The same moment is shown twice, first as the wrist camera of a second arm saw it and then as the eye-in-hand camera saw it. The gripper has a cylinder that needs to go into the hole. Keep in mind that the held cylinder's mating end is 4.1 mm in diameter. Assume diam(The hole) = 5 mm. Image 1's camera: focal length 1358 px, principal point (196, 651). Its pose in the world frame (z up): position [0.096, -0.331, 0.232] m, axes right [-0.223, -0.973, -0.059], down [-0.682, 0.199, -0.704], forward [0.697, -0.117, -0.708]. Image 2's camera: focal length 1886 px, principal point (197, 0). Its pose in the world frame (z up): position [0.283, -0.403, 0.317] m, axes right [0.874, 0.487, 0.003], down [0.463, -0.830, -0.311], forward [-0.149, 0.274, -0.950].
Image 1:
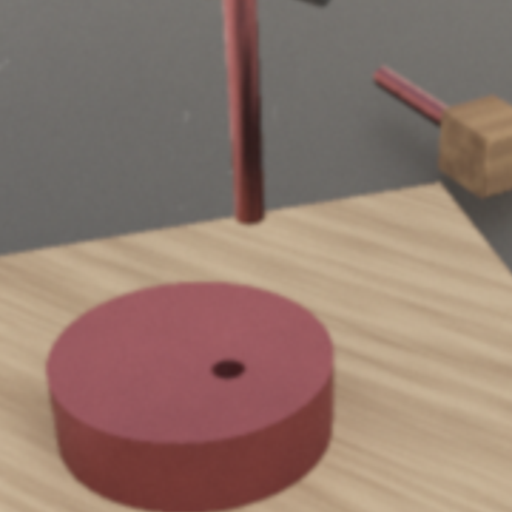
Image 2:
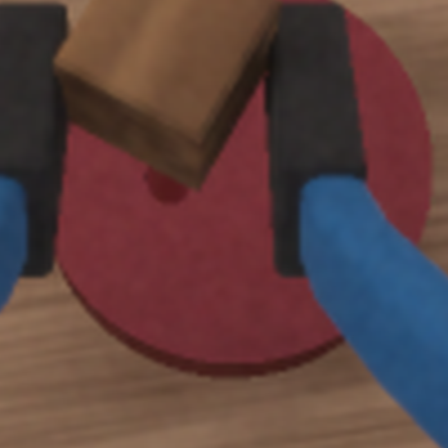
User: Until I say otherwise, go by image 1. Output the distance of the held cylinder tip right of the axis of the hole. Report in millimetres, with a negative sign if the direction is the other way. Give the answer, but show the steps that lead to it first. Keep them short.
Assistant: Tip at (250, 218), hole at (228, 369)
Gap along the axis ≈ 21.2 mm
Pushed straight in, it lands at (255, 353)
Its miss has a component of 27.4 px right
Scale that way ≈ 6.91 px/mm
Offset = 27.4 / 6.91 = 4.0 mm
Final answer: 4.0
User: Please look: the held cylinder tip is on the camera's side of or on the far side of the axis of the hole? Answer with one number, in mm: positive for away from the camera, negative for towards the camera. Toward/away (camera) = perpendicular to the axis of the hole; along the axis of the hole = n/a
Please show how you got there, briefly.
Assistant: Image 1: tip at (250, 218), hole at (228, 369)
Image 2: tip at (169, 183), hole at (170, 176)
Let g be the gap along the axis, d the offset away from image 1's camera, and s the offset to the right in image 1
s ≈ 4.0 mm
In image 1 it looks 19.8 mm out along the axis: 0.83 g + 0.55 d - 0.01 s = 19.8
In image 2 it looks -0.7 mm out along the axis: 0.22 g - 0.69 d - 0.69 s = -0.7
Solving: g = 21.4 mm, d = 3.8 mm
Final answer: 3.8
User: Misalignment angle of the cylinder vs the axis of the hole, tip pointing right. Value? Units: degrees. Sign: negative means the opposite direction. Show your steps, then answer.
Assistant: Tip at (250, 218)
20 mm back along its center line: (243, 68)
If it were straight, that would be at (245, 68)
The difference has a component of 2.0 px left
At about 8.06 px/mm, that's 2.0 / 8.06 = 0.2 mm
Its upper end leans asin(0.2 / 20) = 1° that way, so its tip points right
Final answer: 1
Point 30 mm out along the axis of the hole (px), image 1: (218, 170)
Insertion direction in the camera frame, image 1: [0.06, 0.70, 0.71]
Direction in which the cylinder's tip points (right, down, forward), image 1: [0.07, 0.70, 0.71]
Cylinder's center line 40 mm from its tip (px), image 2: (168, 59)
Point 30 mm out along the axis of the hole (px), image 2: (166, 102)
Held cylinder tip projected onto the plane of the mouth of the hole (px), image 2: (171, 227)
